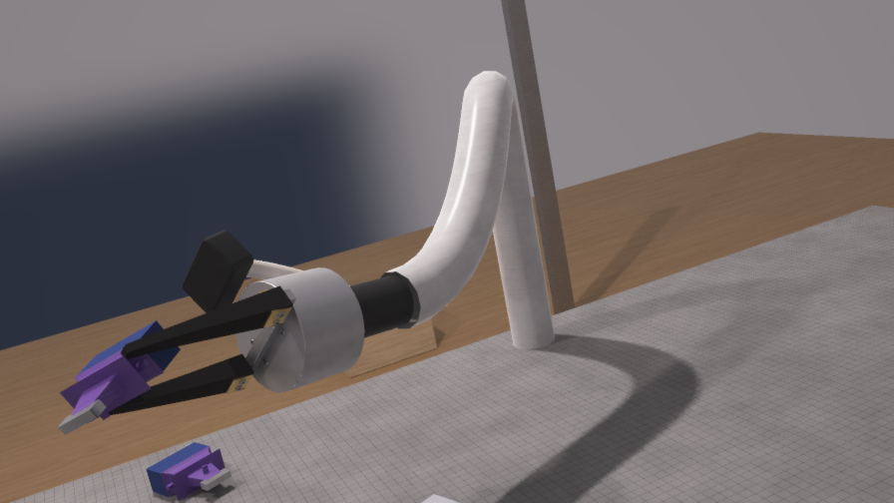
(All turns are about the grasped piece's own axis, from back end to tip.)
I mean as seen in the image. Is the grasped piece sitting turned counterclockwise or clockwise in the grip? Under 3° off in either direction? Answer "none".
Clockwise
